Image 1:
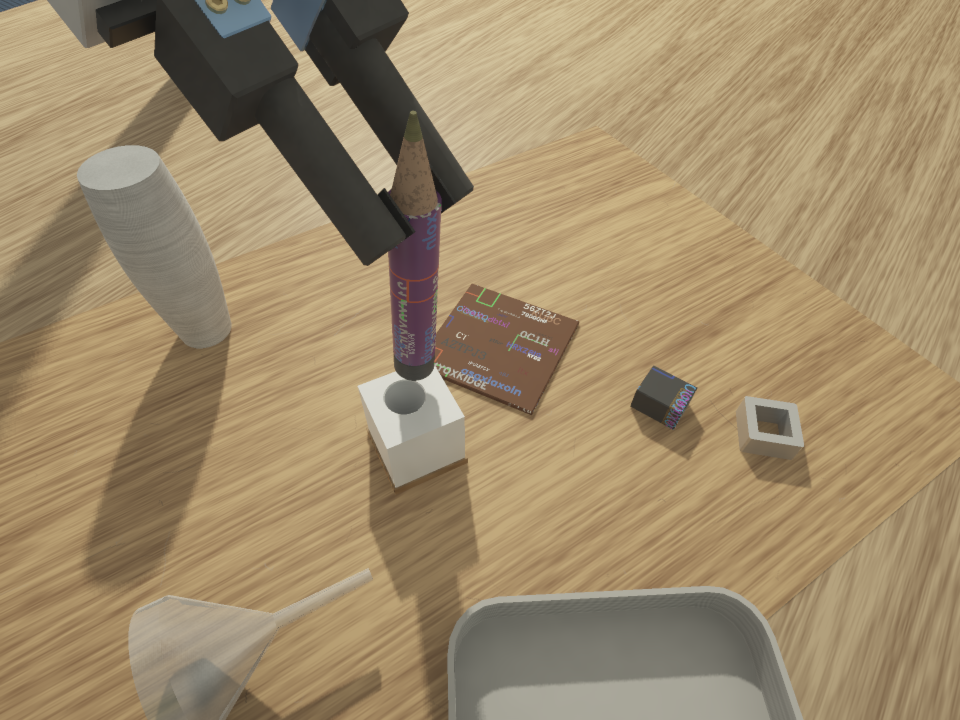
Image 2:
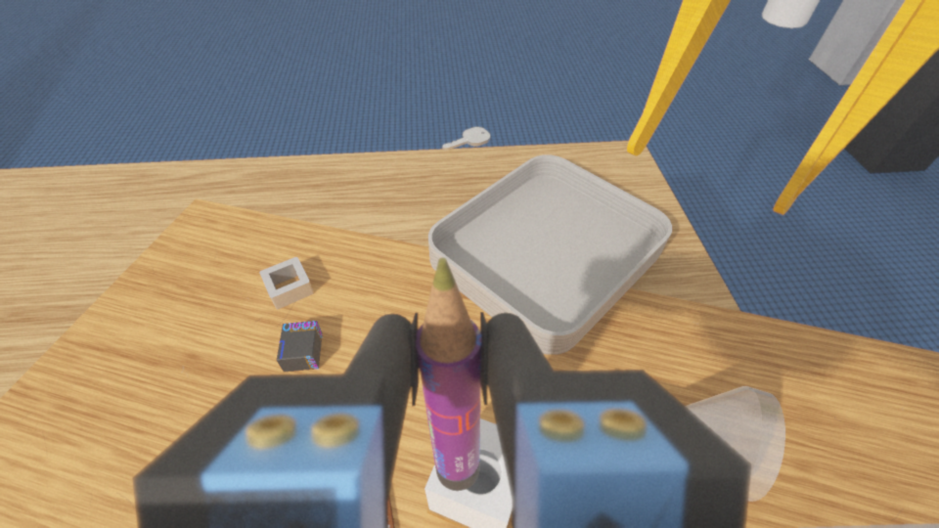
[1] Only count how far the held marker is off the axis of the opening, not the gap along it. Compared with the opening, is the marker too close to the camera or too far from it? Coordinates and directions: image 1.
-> Too far
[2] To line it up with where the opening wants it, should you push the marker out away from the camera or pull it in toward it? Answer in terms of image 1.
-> Pull in
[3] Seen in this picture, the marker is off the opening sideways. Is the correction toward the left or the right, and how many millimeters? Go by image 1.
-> Toward the left, 6.4 mm
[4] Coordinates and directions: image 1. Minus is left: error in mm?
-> 6.4 mm
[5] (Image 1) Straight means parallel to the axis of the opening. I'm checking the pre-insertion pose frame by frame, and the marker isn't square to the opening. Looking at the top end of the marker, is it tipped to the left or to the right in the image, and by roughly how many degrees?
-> To the right, about 4°
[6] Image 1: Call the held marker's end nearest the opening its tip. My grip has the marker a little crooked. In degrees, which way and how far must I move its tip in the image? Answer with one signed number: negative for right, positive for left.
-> -4°
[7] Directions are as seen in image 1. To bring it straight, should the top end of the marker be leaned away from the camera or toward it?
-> Lean it 3 degrees away from the camera.
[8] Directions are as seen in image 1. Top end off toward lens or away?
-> toward
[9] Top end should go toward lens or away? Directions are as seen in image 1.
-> away
